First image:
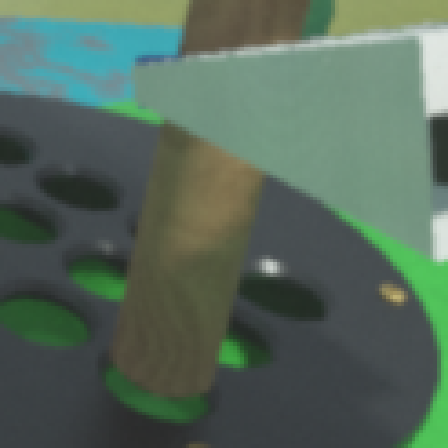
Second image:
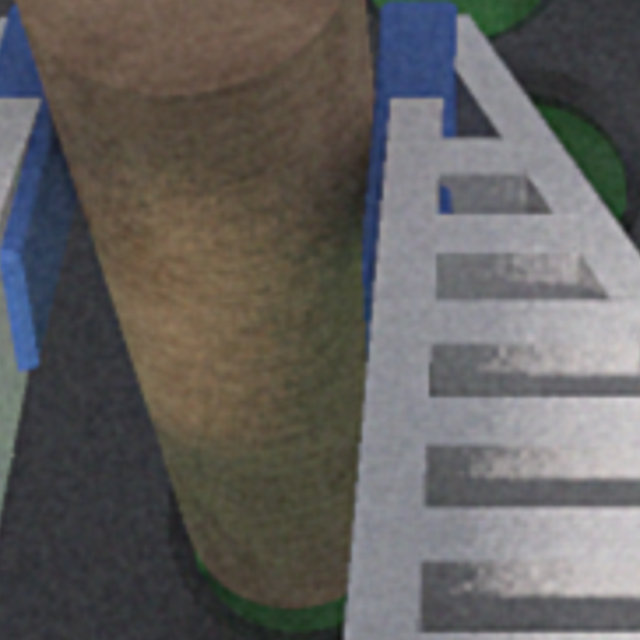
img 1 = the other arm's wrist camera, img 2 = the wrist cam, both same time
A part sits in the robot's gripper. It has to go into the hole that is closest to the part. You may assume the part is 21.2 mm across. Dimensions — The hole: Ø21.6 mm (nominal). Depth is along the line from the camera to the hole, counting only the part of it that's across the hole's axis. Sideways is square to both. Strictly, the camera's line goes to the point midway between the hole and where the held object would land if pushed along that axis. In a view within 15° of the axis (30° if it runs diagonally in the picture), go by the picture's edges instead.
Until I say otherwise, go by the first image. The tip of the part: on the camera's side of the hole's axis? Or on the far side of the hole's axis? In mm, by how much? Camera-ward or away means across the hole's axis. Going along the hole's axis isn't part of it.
0 mm
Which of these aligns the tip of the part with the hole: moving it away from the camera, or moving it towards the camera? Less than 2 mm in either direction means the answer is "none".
none
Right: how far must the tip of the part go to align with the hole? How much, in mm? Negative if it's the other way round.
0
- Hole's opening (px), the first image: (157, 379)
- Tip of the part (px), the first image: (159, 371)
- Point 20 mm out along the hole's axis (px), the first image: (177, 298)
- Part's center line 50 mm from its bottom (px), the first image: (210, 160)
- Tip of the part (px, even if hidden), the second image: (299, 501)
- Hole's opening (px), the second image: (302, 509)
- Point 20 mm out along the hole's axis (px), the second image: (285, 427)
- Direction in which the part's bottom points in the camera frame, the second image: [0.01, 0.59, 0.80]
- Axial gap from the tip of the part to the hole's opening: 2 mm
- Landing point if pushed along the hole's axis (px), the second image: (301, 509)
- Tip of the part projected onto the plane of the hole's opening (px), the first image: (157, 379)
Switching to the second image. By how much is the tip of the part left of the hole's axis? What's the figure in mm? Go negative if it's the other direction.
0
